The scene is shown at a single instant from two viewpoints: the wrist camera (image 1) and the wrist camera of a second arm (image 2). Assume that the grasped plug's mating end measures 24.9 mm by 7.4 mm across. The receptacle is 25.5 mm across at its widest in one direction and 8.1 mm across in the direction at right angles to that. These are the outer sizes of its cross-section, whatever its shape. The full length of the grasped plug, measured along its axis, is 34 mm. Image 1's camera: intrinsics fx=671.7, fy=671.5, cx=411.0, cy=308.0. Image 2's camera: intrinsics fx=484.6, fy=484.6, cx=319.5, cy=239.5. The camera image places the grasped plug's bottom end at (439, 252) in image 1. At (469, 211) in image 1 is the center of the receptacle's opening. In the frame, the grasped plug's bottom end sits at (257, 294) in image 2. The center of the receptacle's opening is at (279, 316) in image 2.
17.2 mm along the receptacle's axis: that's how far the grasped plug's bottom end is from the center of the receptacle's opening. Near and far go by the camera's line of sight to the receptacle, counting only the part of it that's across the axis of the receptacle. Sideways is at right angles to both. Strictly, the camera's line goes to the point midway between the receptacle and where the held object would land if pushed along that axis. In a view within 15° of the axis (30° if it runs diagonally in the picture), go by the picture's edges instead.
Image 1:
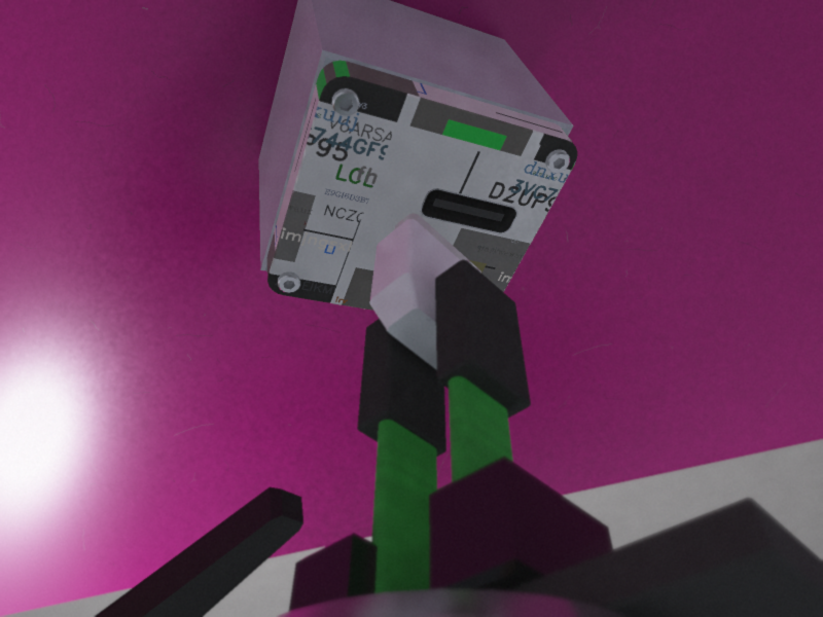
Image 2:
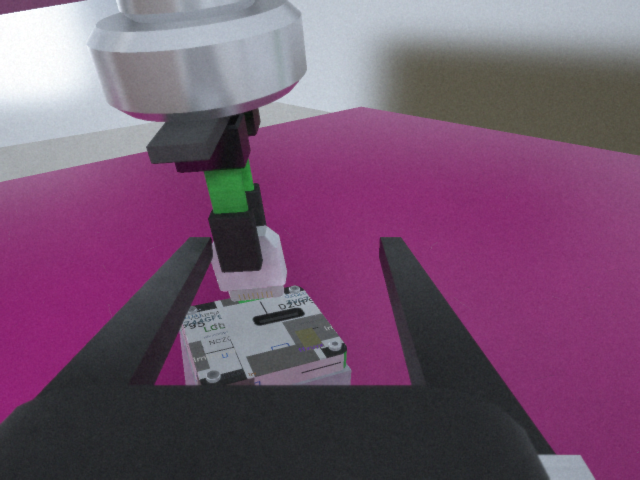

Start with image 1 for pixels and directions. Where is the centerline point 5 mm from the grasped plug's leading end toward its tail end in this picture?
(439, 264)

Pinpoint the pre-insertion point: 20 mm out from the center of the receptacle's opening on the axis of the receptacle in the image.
(490, 257)

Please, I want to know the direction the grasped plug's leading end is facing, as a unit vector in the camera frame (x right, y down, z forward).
[0.03, -0.63, 0.78]

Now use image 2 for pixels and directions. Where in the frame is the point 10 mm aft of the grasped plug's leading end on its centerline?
(253, 277)

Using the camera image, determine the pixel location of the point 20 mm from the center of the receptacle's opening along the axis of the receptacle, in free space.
(278, 281)

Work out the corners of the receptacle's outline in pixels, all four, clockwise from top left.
(251, 317), (300, 306), (306, 315), (256, 326)

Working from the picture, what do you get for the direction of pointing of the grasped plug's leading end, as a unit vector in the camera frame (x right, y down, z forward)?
[0.14, 0.83, 0.53]

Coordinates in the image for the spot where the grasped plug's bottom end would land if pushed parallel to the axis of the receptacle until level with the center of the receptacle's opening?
(258, 324)

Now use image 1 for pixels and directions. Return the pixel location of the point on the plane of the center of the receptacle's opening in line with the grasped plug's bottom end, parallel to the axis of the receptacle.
(425, 212)

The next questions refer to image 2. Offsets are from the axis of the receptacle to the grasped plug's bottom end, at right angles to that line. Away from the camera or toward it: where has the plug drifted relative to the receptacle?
Toward it

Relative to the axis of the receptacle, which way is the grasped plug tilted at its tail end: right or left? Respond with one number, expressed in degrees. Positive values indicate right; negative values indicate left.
-10

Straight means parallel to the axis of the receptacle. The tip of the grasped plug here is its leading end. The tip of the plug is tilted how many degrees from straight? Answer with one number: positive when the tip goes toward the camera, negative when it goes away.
-6°

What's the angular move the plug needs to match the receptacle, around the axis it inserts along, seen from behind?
25 degrees counterclockwise

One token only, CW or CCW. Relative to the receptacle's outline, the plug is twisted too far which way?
CW

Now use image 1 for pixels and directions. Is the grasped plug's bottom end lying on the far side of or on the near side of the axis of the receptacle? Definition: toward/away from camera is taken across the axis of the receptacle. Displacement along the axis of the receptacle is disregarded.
near side
